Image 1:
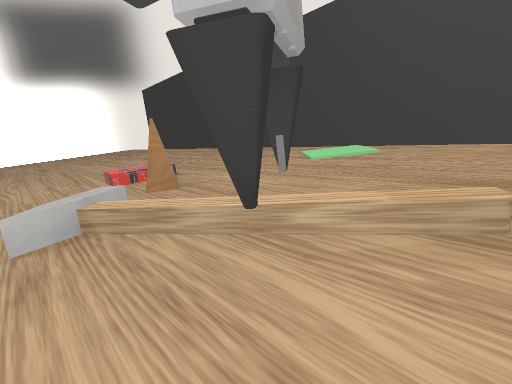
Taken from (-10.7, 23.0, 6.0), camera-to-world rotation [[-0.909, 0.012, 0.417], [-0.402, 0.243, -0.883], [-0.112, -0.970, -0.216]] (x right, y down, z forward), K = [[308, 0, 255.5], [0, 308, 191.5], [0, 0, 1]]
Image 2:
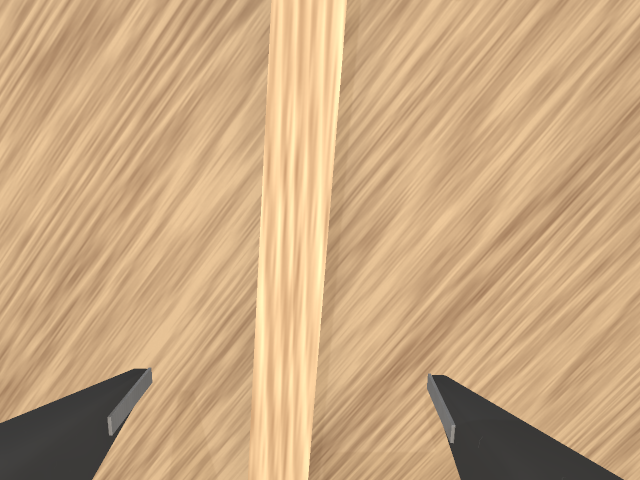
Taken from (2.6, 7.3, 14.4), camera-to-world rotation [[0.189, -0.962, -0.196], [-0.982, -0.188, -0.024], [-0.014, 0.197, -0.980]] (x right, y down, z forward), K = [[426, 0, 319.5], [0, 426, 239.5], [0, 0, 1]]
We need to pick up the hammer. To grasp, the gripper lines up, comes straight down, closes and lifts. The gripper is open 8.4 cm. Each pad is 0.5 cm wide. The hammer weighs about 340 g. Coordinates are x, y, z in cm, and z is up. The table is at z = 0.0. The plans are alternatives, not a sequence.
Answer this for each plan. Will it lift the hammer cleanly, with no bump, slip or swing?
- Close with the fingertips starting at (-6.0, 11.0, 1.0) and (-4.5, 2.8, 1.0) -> No
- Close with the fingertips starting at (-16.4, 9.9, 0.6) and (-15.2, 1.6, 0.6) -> No
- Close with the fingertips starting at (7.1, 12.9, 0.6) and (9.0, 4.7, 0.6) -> Yes
